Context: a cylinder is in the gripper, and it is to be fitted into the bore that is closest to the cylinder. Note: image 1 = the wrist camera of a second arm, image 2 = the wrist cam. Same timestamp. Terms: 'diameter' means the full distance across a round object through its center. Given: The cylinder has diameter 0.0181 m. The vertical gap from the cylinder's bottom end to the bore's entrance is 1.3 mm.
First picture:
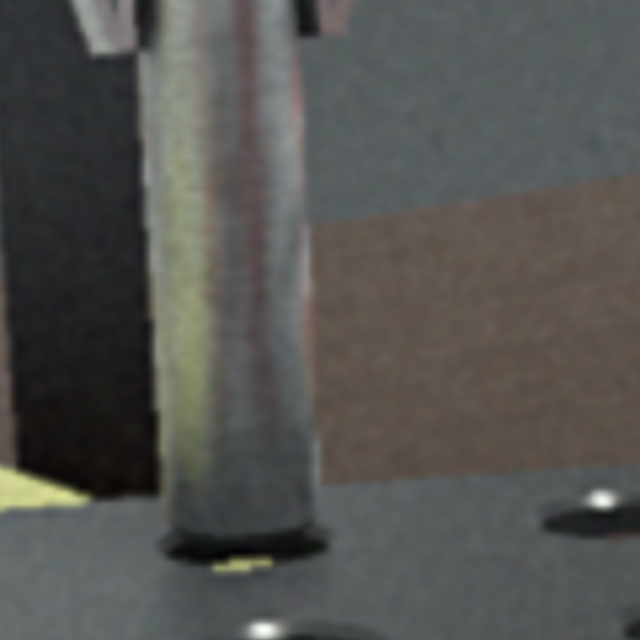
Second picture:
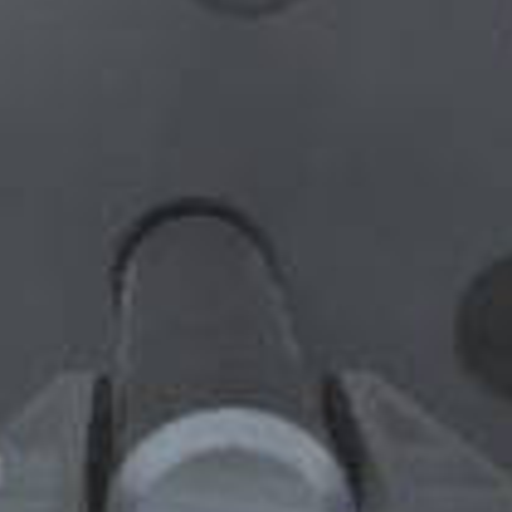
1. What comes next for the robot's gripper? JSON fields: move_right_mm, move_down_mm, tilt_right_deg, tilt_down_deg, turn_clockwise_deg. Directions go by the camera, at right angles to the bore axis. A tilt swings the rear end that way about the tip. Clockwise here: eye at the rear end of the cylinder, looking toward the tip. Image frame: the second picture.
{"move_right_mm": -0.2, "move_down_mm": -0.1, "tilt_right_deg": 0, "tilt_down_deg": 0, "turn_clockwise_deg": 0}
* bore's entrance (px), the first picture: [246, 542]
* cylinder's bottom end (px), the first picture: [244, 531]
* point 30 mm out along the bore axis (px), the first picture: [232, 286]
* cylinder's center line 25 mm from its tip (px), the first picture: [232, 318]
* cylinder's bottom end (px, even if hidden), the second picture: [196, 284]
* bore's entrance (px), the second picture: [194, 281]
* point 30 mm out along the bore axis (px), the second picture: [202, 344]
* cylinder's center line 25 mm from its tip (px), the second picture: [203, 335]
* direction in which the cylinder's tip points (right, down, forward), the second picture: [0.00, -0.13, 0.99]
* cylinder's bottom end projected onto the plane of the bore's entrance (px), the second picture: [196, 281]
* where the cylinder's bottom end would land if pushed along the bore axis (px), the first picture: [244, 542]
